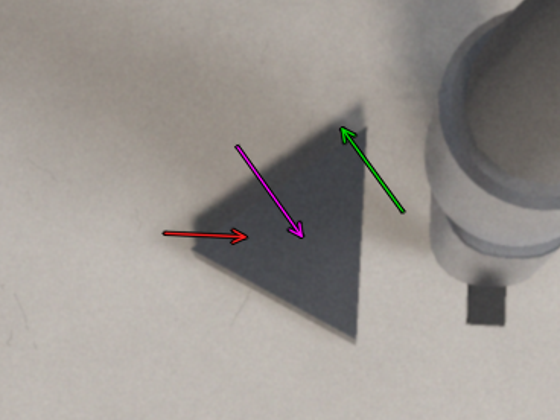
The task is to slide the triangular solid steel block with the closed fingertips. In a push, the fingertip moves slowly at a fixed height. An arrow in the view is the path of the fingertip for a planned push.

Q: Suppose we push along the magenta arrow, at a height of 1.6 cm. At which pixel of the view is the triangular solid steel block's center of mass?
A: (305, 242)

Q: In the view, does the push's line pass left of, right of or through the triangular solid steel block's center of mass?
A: Through it

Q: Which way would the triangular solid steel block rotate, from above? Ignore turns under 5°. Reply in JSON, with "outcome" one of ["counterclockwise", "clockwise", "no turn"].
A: {"outcome": "no turn"}
